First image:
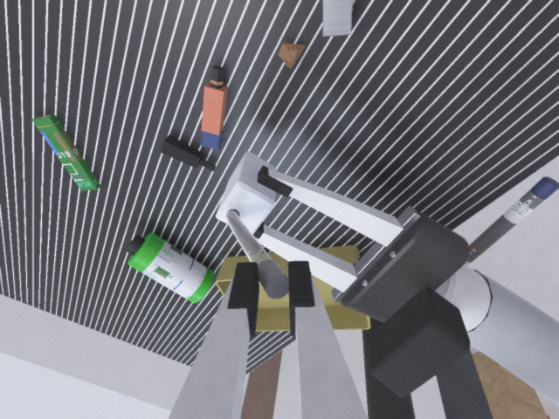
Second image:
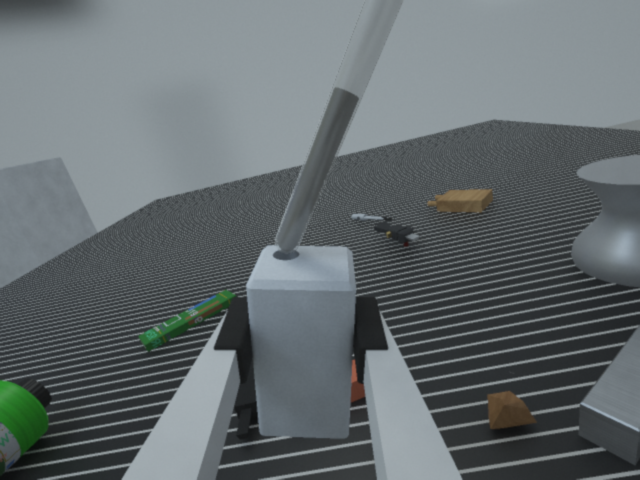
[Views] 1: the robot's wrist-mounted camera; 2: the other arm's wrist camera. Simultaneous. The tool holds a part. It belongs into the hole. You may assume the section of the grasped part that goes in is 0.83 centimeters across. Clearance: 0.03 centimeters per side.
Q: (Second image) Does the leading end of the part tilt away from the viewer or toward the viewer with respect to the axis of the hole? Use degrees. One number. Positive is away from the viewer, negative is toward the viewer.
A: +13
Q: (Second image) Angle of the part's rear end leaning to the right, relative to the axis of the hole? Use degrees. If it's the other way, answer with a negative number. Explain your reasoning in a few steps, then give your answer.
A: Leading end at (283, 250)
50 mm back along its center line: (341, 107)
If it were straight, that would be at (276, 90)
The difference has a component of 61.1 px to the right
At about 3.63 px/mm, that's 61.1 / 3.63 = 16.8 mm
Its rear end leans asin(16.8 / 50) = 20° that way, so its leading end points to the left
So: +20
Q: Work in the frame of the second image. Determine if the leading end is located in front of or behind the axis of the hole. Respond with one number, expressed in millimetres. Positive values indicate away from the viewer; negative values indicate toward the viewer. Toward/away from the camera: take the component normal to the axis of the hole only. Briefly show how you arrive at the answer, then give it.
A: The second image: leading end at (283, 250), hole at (286, 254)
The first image: leading end at (230, 215), hole at (233, 214)
Let g be the gap along the axis, d the offset away from the second image's camera, and s the offset to the right in the second image
s ≈ -0.7 mm
In the second image it looks 1.3 mm out along the axis: 0.91 g + 0.42 d = 1.3
In the first image it looks -1.9 mm across the axis (right is positive): -0.99 d + 0.14 s = -1.9
Solving: g = 0.6 mm, d = 1.8 mm
So: +1.8
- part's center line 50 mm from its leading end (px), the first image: (248, 241)
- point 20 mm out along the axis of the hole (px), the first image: (228, 231)
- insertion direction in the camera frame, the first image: [0.00, -0.48, 0.87]
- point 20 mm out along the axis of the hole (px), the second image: (283, 196)
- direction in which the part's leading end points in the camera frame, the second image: [-0.36, 0.78, 0.51]
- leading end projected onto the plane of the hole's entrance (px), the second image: (283, 252)
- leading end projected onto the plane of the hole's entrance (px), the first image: (230, 214)
